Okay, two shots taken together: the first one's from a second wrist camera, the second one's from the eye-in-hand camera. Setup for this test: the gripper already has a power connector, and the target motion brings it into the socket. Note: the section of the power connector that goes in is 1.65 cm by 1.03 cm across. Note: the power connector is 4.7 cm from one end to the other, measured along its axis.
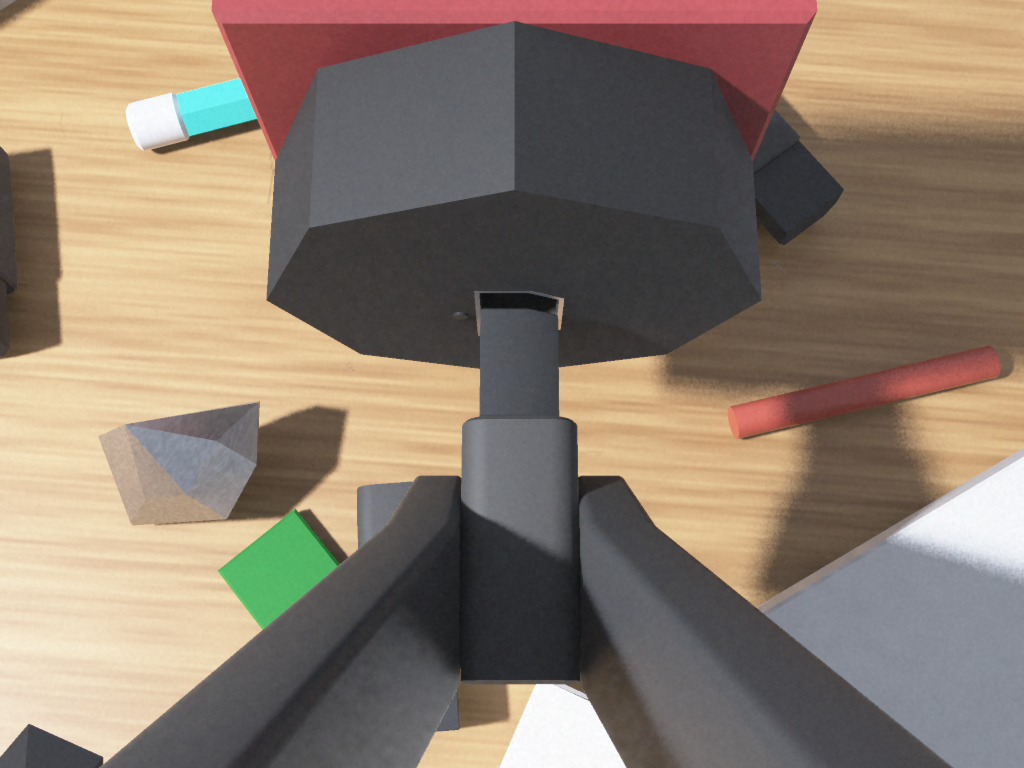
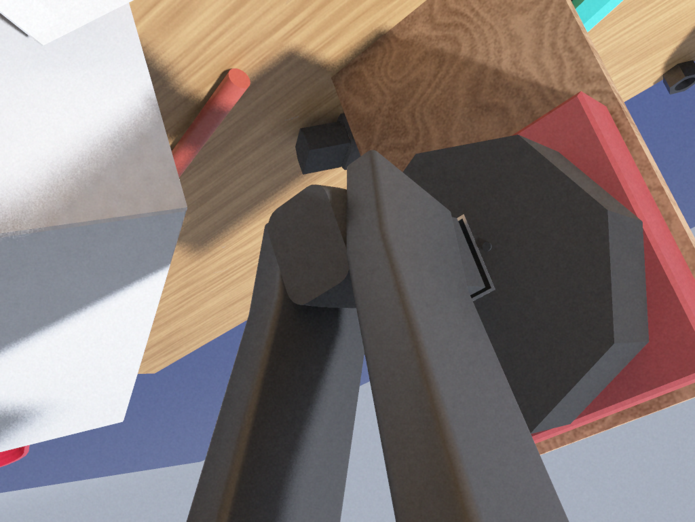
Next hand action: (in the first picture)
It's lined up and straight, so guide it straight in.

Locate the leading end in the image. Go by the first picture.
(519, 328)

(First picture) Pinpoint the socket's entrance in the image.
(519, 314)

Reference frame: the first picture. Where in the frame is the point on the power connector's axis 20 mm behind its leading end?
(519, 470)

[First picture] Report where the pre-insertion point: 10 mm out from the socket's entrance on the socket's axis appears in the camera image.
(519, 383)

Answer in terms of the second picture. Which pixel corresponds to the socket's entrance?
(457, 263)

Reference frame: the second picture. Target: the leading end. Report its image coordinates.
(452, 263)

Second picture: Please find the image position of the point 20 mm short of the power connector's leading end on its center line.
(399, 256)

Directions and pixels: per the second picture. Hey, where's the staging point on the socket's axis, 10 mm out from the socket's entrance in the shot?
(432, 260)

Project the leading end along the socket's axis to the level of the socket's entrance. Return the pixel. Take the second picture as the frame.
(457, 263)

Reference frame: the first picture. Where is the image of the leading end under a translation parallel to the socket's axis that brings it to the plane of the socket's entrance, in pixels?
(519, 314)

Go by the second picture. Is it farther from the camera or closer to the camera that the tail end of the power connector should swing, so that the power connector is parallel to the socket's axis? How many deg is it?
0°
